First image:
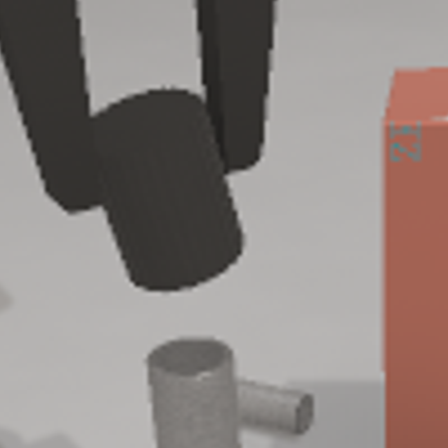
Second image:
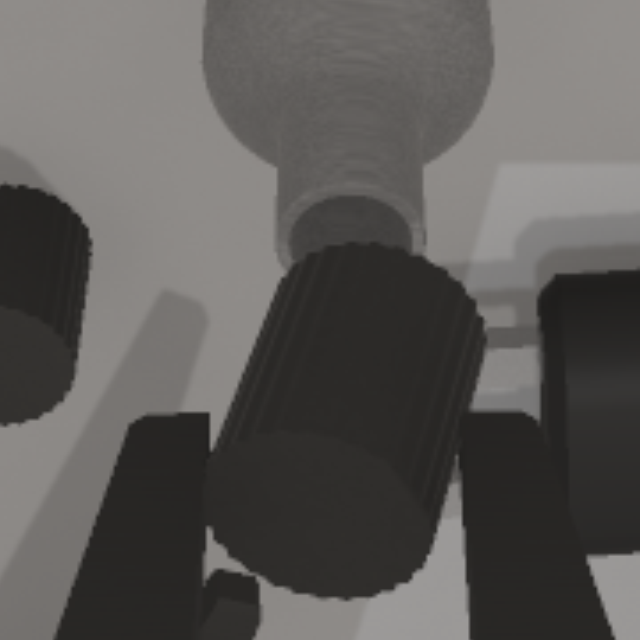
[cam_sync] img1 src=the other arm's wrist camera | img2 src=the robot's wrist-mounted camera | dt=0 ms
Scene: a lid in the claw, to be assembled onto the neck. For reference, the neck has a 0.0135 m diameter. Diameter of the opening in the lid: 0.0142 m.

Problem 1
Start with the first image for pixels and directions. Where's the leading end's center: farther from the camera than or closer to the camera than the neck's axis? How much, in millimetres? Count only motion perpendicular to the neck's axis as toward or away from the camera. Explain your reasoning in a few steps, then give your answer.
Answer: The first image: leading end at (185, 256), neck at (190, 356)
The second image: leading end at (379, 326), neck at (350, 243)
Let g be the gap along the axis, d the offset away from the first image's camera, and s the offset to the right in the first image
s ≈ 0.8 mm
In the first image it looks 14.7 mm out along the axis: 0.89 g + 0.45 d = 14.7
In the second image it looks 6.9 mm out along the axis: 0.63 g - 0.7 d + 0.34 s = 6.9
Solving: g = 14.6 mm, d = 3.7 mm
=> 3.7 mm farther
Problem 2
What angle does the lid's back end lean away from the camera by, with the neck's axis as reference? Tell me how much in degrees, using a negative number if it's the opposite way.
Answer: -7
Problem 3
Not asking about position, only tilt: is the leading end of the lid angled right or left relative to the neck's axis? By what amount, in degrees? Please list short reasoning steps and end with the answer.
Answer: Leading end at (185, 256)
20 mm back along its center line: (145, 134)
If it were straight, that would be at (173, 122)
The difference has a component of 29.1 px left
At about 7.16 px/mm, that's 29.1 / 7.16 = 4.1 mm
Its back end leans asin(4.1 / 20) = 12° that way, so its leading end points right
=> 12 deg right
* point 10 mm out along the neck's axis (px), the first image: (184, 296)
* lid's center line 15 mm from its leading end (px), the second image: (337, 452)
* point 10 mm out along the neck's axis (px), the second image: (351, 317)
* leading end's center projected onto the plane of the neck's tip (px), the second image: (376, 217)
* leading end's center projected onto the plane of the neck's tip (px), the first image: (194, 345)
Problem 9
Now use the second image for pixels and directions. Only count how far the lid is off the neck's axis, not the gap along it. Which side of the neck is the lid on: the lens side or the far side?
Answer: the lens side
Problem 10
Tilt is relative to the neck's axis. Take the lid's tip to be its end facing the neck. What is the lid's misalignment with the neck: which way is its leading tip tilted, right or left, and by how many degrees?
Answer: Right, 14 degrees
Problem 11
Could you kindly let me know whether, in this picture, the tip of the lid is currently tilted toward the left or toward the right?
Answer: The tip is tilted toward the right.
